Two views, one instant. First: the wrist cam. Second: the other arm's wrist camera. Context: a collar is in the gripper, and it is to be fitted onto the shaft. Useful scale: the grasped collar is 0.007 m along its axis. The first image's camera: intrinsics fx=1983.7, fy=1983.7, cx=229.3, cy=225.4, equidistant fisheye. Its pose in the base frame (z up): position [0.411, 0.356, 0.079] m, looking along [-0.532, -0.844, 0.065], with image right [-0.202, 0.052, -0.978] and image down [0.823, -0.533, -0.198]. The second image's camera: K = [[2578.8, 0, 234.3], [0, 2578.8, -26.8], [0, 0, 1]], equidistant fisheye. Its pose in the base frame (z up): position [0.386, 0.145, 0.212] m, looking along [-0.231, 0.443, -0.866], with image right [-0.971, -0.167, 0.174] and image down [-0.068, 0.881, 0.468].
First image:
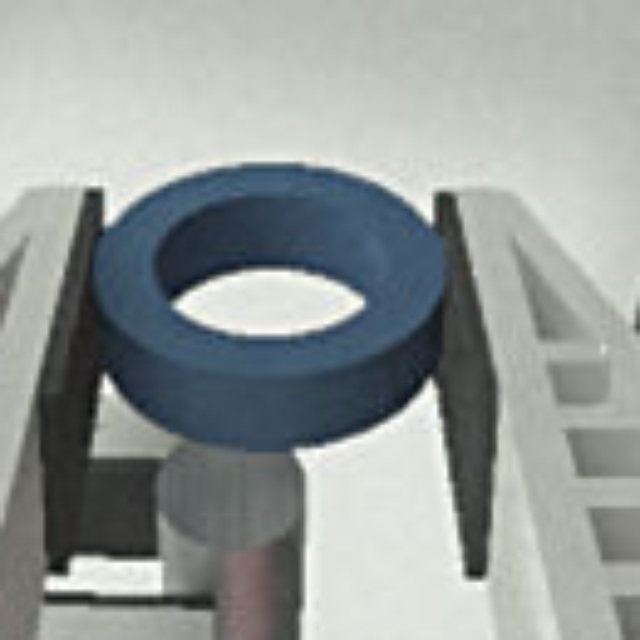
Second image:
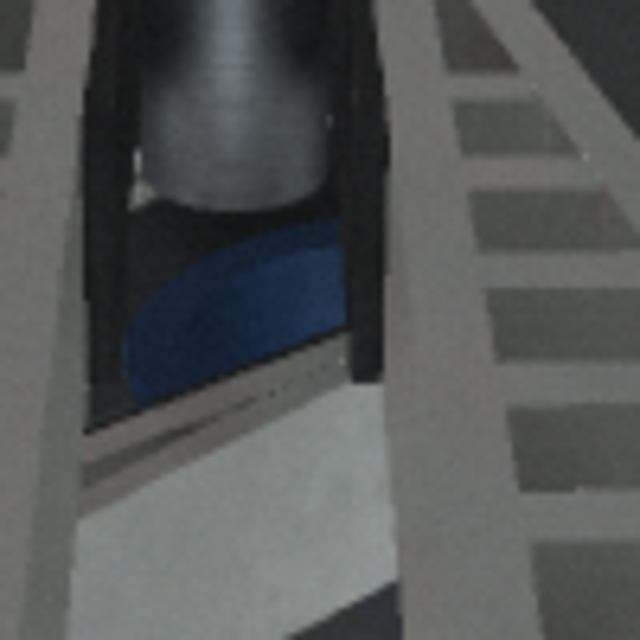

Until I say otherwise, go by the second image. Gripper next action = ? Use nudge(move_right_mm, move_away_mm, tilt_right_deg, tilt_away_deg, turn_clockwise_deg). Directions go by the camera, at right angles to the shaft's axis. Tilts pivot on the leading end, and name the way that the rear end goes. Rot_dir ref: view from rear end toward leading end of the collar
nudge(-4.6, -2.8, -12, 1, 0)

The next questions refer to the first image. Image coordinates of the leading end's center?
[270, 339]

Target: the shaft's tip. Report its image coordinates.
[232, 486]

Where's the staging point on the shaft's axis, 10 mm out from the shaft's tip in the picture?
[230, 405]

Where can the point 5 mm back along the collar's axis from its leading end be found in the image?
[269, 283]

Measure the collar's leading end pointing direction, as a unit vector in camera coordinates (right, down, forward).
[0.02, 0.81, 0.59]

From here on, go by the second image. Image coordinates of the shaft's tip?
[234, 166]

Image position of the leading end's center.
[309, 310]

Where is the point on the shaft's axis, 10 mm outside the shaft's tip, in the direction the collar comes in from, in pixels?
[234, 311]

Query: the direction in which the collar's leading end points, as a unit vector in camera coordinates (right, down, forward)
[-0.21, -0.91, -0.37]

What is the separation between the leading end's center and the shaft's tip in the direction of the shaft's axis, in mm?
11.6

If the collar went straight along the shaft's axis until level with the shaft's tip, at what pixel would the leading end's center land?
[311, 146]

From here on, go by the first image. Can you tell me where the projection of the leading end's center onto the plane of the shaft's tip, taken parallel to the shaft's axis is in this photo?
[269, 436]
